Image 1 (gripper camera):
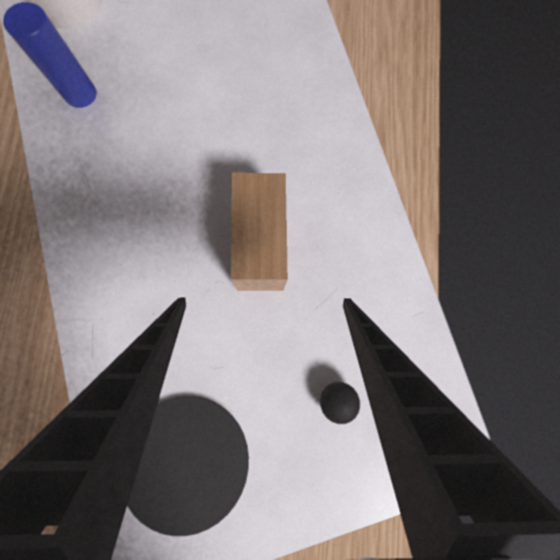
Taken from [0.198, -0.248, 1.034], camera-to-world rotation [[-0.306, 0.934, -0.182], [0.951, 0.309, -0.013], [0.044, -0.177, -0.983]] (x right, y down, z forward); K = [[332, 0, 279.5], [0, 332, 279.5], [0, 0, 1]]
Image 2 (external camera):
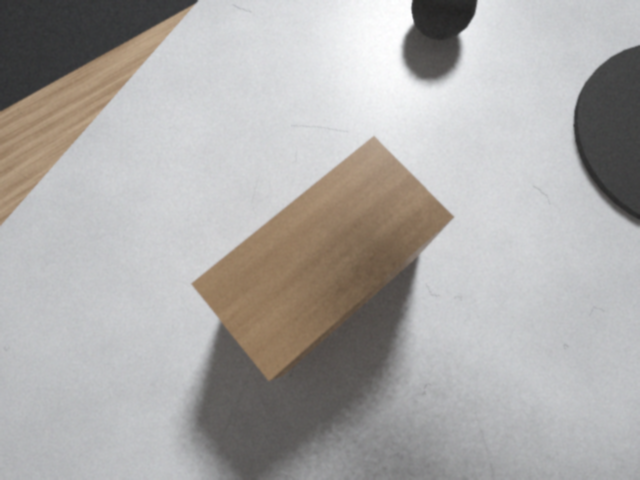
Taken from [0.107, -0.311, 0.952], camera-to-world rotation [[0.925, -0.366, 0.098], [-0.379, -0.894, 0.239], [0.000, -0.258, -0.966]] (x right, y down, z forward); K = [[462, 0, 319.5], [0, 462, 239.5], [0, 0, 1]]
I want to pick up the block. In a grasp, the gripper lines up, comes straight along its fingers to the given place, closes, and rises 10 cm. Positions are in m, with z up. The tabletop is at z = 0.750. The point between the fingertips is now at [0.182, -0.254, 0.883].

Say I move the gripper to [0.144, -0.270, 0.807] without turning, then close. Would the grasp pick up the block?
No

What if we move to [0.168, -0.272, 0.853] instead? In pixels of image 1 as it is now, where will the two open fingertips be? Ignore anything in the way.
[177, 273] and [306, 274]

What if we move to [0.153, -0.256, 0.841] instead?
[216, 262] and [335, 264]
